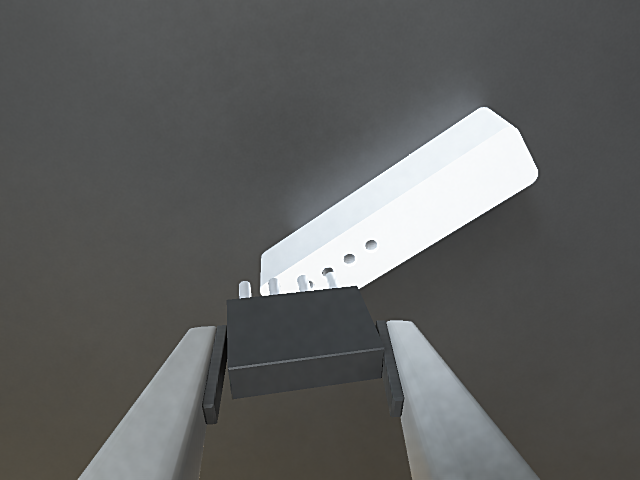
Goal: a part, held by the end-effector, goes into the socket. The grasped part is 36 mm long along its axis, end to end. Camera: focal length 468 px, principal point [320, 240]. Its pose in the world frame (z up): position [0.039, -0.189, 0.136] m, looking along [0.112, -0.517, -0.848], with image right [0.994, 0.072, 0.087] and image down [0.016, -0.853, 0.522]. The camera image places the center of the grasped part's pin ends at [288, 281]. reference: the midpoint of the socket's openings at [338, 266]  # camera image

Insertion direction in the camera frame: [-0.09, -0.52, 0.85]
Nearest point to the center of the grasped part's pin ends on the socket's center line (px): [344, 292]
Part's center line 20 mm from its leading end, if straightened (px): [290, 330]

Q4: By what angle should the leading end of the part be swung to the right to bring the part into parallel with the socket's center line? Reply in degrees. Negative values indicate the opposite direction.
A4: +6

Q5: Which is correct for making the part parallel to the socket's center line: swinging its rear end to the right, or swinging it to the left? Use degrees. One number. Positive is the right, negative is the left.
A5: -6

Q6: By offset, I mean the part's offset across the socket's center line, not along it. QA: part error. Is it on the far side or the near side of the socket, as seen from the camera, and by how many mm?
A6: Near side, 6.5 mm

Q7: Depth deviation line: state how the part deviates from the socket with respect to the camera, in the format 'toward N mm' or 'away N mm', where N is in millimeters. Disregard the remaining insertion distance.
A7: toward 6.5 mm

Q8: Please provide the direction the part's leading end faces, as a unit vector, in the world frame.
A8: [-0.09, -0.05, -0.99]
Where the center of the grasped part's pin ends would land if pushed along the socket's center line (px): [286, 255]
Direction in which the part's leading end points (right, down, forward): [-0.18, -0.48, 0.86]

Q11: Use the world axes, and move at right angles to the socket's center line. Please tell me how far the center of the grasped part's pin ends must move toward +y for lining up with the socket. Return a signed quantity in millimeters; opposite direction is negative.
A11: -3.8

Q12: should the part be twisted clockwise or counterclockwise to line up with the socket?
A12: counterclockwise

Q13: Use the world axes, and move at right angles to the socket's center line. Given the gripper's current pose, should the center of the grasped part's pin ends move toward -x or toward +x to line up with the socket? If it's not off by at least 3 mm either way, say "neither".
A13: +x

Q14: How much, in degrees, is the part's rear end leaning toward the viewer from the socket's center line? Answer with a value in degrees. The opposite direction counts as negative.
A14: +2

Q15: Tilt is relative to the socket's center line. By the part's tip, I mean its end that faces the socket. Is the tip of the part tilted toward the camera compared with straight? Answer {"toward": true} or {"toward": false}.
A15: {"toward": false}

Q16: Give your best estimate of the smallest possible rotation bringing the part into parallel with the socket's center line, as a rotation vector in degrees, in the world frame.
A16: [3, -5, 0]
